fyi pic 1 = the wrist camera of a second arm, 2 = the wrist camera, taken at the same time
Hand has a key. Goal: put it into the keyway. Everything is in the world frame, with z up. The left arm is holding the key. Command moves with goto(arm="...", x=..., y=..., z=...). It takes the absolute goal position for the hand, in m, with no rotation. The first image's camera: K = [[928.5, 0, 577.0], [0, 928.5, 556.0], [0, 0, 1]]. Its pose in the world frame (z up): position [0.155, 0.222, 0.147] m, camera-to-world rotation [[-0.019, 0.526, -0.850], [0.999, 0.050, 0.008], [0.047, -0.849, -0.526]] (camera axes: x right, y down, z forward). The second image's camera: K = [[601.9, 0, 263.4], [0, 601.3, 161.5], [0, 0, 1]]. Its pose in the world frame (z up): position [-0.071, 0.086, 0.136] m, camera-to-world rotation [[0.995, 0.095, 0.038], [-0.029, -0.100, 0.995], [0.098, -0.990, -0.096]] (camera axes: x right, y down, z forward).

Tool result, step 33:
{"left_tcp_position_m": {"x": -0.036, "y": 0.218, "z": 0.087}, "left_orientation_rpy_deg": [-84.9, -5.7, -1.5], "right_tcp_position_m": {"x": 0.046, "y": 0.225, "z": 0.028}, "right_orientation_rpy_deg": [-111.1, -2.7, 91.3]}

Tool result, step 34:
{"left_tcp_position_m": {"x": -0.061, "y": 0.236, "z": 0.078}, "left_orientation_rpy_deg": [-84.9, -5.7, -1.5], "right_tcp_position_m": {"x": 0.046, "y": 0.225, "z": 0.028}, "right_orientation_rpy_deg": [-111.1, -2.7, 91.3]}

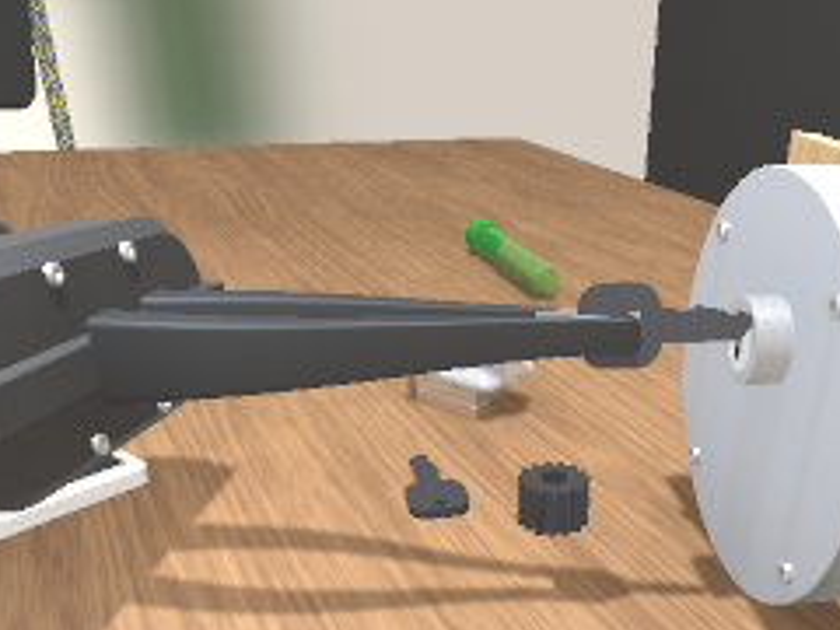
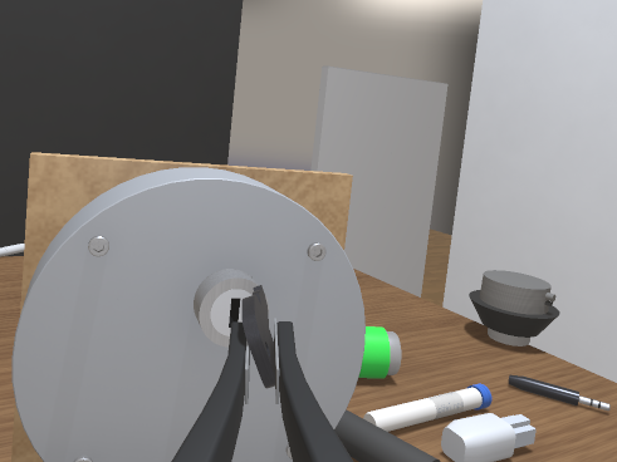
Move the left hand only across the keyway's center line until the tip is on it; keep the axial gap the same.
goto(arm="left", x=-0.068, y=0.234, z=0.071)
